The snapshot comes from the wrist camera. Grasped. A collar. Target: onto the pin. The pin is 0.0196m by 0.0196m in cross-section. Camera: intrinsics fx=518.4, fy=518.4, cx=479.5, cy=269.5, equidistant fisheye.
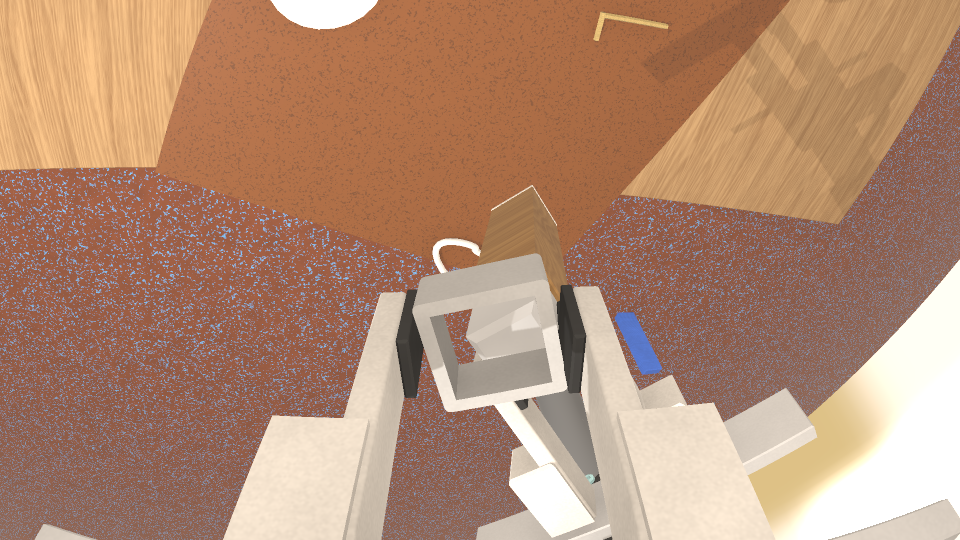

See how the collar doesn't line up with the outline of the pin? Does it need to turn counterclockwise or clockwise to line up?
counterclockwise
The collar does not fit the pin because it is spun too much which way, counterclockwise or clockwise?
clockwise
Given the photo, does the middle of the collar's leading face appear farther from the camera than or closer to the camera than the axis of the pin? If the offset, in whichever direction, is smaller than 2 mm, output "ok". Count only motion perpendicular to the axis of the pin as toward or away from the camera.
Closer
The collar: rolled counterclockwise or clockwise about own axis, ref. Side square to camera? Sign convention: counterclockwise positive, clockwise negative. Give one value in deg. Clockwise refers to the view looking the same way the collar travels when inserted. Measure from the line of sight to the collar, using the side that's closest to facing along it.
11
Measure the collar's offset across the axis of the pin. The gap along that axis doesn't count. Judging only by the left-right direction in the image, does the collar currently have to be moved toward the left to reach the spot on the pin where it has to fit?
No
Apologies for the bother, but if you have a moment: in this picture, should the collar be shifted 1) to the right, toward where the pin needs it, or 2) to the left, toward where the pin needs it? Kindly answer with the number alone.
1
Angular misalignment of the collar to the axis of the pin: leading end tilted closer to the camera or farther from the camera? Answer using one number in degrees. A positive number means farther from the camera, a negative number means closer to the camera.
-2
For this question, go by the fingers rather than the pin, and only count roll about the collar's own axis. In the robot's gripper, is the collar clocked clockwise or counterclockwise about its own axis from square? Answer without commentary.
Counterclockwise
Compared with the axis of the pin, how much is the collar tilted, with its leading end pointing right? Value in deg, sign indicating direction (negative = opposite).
-5
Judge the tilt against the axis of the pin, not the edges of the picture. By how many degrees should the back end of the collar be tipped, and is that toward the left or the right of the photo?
5°, toward the left.
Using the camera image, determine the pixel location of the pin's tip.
(519, 353)
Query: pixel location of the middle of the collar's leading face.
(492, 318)
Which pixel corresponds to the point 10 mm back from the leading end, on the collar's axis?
(493, 341)
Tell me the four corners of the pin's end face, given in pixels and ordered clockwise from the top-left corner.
(476, 343), (531, 314), (563, 362), (509, 389)
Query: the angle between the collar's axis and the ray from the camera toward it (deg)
29
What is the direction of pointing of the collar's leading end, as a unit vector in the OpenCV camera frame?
[0.00, -0.40, 0.92]
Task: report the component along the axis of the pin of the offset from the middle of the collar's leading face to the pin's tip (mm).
4.4
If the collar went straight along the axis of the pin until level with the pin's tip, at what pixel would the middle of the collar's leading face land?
(493, 310)
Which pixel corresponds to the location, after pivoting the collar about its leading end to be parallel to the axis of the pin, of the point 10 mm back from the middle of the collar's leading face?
(489, 339)
